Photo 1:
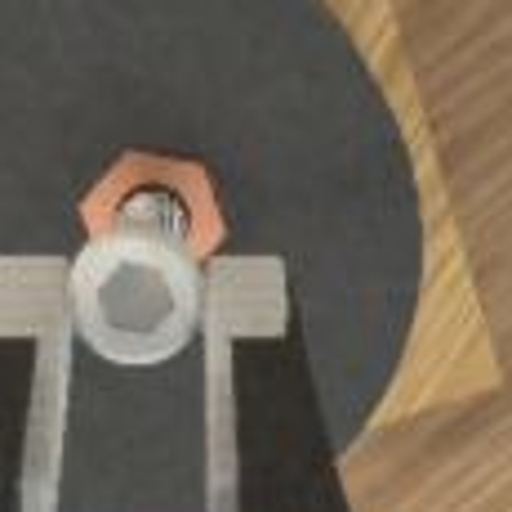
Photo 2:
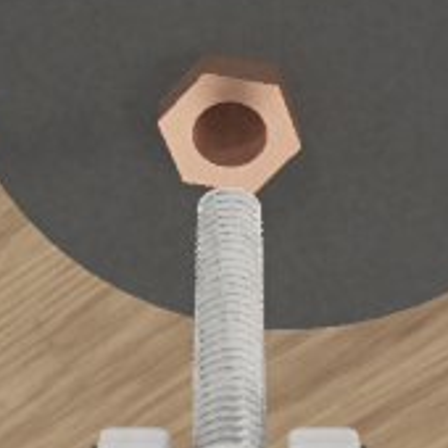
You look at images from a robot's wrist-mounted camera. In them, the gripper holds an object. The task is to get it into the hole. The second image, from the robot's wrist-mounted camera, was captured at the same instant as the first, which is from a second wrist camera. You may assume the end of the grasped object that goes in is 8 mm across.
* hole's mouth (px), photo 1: (152, 220)
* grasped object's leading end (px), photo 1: (150, 225)
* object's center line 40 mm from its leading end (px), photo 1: (138, 283)
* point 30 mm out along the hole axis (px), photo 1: (148, 293)
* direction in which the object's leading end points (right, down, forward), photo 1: [0.01, -0.20, 0.98]
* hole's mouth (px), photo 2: (229, 135)
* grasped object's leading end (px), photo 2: (229, 209)
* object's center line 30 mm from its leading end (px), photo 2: (229, 396)
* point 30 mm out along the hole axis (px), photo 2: (226, 281)
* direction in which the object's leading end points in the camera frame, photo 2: [-0.01, -0.80, 0.60]
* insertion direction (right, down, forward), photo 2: [0.00, -0.71, 0.70]
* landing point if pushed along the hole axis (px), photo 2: (230, 152)
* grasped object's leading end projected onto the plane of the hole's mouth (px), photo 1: (152, 199)
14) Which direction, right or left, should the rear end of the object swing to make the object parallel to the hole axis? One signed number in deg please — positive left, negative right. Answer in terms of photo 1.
-1
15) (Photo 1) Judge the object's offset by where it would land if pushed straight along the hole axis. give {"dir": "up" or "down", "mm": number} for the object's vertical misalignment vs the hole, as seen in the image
{"dir": "up", "mm": 2.6}
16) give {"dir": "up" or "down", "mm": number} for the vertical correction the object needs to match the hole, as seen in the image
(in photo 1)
{"dir": "down", "mm": 2.6}
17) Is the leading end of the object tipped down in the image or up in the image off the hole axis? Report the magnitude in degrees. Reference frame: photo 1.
down, 7°
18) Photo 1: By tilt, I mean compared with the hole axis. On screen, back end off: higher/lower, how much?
Higher, 7°
